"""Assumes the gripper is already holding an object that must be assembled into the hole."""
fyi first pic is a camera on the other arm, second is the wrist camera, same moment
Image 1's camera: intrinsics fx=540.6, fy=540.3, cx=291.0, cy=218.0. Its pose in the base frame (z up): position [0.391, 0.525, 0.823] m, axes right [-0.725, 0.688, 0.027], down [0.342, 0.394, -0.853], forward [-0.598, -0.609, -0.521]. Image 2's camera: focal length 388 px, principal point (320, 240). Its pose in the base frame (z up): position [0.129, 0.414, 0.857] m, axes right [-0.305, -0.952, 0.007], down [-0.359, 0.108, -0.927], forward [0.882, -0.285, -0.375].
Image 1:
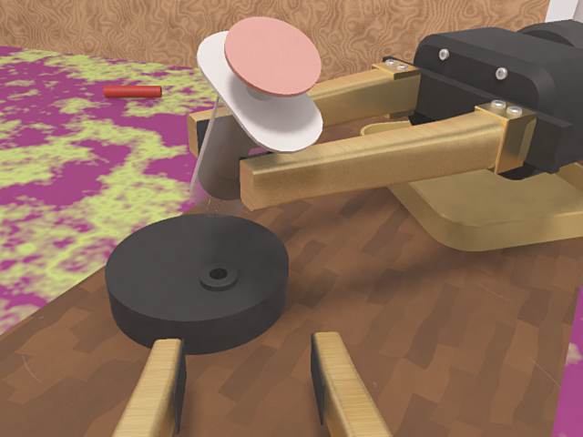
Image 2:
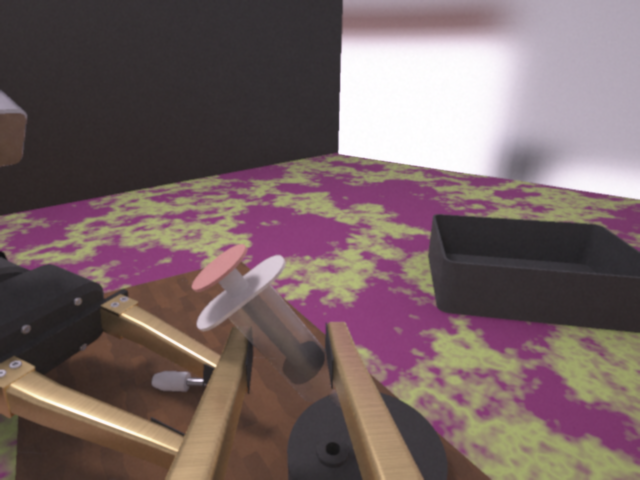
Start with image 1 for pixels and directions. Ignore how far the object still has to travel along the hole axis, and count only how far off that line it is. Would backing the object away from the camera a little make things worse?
Yes
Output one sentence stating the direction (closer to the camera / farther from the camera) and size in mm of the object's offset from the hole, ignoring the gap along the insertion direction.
The object is 3 mm farther from the camera.
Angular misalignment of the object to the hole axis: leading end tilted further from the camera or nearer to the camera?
further
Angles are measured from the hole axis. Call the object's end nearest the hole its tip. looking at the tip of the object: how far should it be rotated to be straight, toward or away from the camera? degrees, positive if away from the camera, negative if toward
-32.1°
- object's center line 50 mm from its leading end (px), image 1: (235, 150)
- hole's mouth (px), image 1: (218, 273)
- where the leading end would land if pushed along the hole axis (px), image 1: (213, 269)
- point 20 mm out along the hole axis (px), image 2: (333, 421)
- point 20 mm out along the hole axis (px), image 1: (216, 237)
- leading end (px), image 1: (210, 213)
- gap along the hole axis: 31 mm
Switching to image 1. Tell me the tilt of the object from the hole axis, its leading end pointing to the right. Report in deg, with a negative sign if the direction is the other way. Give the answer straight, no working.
-12.1
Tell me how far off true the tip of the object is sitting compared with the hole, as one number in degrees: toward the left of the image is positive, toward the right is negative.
12.1°
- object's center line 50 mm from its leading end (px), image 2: (285, 341)
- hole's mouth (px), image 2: (332, 448)
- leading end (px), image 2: (340, 404)
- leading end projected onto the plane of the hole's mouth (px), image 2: (339, 447)
